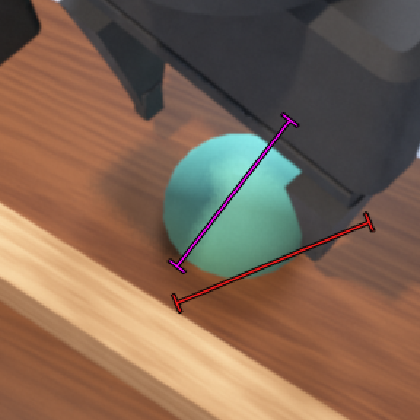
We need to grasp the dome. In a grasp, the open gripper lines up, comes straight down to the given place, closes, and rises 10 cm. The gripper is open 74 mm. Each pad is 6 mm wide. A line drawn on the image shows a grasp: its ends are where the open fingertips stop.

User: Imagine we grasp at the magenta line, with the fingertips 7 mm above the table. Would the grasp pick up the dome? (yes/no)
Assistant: yes
